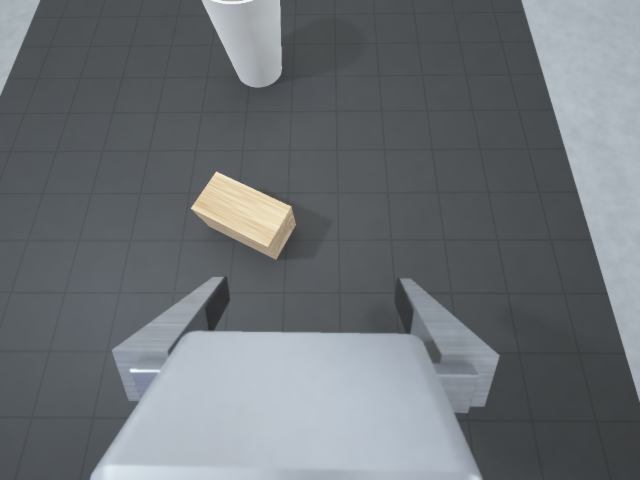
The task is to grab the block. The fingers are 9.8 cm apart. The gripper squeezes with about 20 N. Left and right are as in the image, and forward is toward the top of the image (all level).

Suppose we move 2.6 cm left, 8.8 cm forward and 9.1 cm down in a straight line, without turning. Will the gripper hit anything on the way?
Yes
